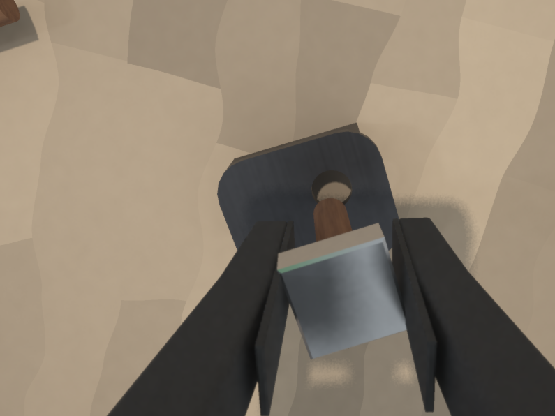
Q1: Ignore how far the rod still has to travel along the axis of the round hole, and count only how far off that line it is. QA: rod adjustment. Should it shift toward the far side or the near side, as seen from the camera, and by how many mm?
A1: Near side, 3.0 mm
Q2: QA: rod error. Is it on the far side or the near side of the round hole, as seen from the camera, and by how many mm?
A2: Far side, 3.0 mm
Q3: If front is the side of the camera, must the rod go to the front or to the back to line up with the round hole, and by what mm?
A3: To the front, 3.0 mm.
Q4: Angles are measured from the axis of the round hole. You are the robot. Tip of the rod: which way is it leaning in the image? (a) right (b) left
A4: b
